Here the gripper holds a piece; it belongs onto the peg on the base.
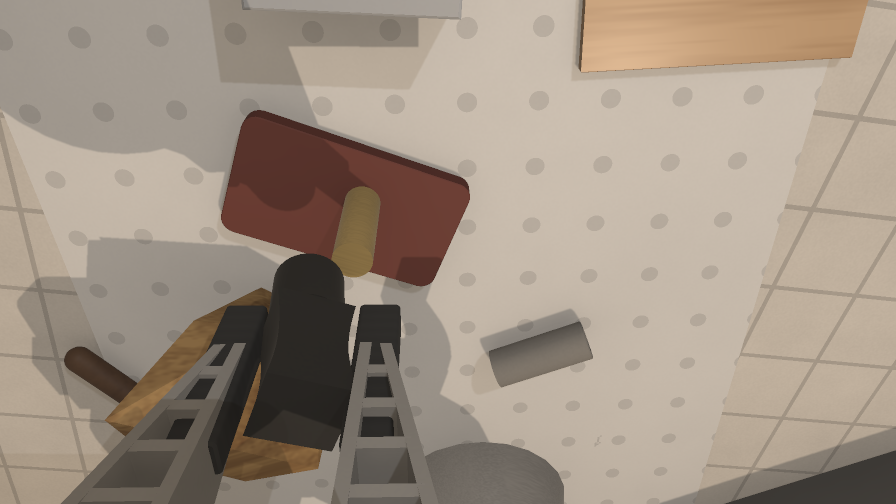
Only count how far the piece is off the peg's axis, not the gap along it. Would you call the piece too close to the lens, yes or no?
No
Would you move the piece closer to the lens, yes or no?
Yes
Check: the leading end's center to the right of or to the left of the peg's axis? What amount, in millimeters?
8 mm left
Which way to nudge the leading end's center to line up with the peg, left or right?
right
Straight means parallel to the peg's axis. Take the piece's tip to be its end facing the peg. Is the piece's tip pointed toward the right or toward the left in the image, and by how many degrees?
Toward the left, 6°
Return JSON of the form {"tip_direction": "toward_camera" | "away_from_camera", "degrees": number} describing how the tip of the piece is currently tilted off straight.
{"tip_direction": "away_from_camera", "degrees": 3}
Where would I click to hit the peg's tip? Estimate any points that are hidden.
[352, 260]
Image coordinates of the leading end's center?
[309, 282]
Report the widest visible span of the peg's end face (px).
42
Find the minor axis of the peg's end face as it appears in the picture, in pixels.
34
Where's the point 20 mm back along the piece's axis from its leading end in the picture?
[305, 338]
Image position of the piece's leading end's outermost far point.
[303, 309]
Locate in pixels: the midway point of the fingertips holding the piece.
[315, 318]
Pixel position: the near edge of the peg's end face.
[356, 243]
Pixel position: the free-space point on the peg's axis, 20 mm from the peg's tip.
[342, 316]
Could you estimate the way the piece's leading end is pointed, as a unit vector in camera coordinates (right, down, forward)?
[-0.15, -0.51, 0.85]
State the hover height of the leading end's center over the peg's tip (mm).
2
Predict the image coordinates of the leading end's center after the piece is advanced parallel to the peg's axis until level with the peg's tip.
[311, 276]
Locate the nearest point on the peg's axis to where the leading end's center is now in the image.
[351, 266]
